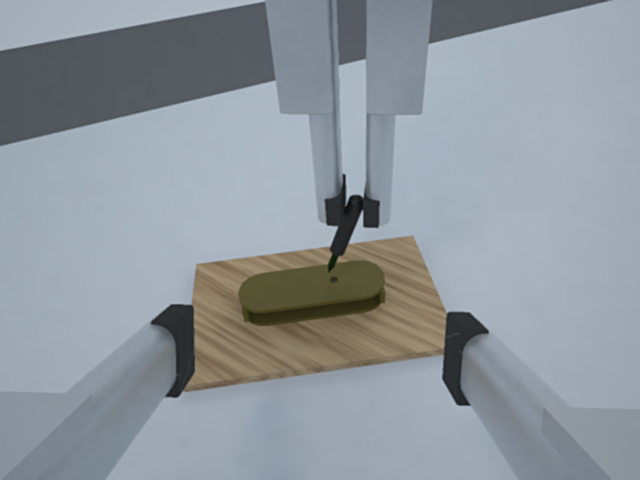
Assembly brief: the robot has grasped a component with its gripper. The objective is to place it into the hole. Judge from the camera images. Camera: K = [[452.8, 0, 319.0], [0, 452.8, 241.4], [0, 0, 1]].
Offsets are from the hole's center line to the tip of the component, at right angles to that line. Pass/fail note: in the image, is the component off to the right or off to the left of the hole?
Off to the left
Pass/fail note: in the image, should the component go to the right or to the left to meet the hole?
To the right
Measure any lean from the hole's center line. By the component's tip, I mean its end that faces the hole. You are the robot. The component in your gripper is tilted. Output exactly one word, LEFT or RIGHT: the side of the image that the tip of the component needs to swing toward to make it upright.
RIGHT
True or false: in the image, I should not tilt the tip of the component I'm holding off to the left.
True
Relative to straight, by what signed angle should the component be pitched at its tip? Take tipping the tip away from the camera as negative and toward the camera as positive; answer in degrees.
+4°
